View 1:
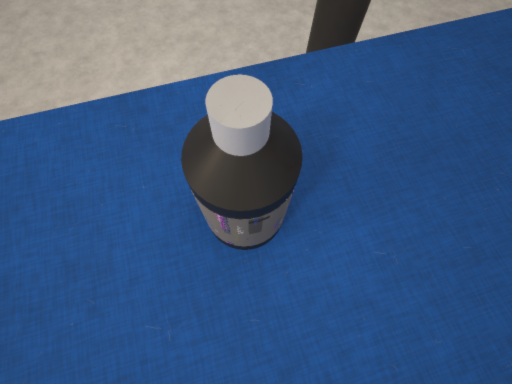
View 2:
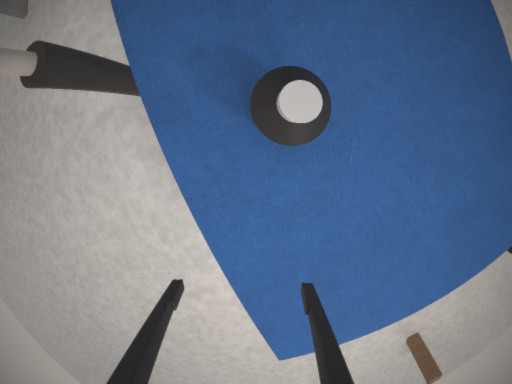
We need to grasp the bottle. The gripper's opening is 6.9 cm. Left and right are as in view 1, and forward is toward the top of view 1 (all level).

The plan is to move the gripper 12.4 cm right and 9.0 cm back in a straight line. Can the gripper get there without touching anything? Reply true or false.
true
